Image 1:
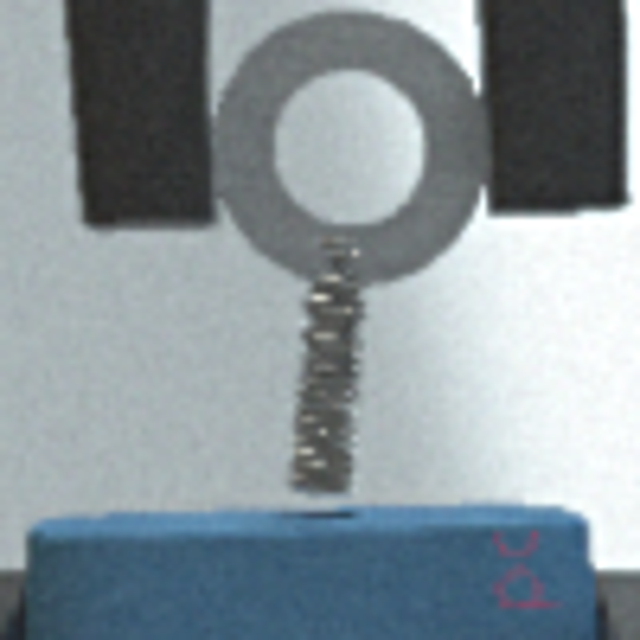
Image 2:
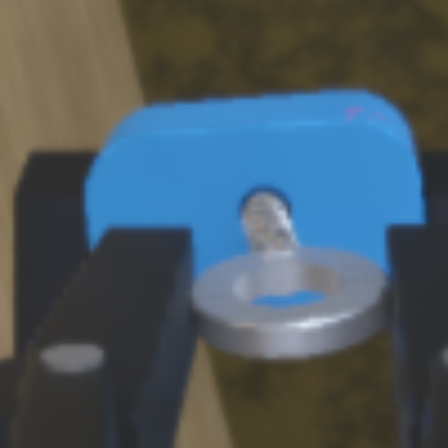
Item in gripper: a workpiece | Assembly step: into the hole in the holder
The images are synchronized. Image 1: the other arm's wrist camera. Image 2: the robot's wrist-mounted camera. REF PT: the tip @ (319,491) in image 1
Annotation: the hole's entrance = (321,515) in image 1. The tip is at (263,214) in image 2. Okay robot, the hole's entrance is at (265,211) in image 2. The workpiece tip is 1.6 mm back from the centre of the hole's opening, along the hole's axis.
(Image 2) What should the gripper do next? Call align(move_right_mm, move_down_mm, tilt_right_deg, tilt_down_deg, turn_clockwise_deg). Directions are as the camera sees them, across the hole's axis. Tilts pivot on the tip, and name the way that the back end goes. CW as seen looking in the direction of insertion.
align(0.1, 0.1, -8, -4, 0)
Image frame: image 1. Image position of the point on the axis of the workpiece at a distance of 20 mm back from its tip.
(344,200)
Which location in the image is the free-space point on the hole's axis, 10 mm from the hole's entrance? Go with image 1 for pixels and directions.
(314,367)
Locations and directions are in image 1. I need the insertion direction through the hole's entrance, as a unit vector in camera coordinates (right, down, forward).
[0.03, 0.98, -0.20]
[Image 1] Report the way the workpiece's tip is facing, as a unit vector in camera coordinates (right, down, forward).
[-0.10, 0.99, -0.10]
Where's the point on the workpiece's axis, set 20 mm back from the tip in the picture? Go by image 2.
(284,283)
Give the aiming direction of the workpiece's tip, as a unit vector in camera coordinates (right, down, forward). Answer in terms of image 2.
[-0.03, -0.09, 1.00]
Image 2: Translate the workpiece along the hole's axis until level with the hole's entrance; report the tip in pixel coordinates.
(264,210)
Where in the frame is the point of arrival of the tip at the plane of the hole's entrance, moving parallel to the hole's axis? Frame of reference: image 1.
(320,515)
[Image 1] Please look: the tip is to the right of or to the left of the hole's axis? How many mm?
0 mm
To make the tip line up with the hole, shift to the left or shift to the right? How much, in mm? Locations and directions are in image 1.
0 mm
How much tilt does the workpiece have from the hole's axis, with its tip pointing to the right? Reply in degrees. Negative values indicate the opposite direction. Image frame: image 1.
-8
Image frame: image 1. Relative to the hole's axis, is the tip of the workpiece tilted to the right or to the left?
Left
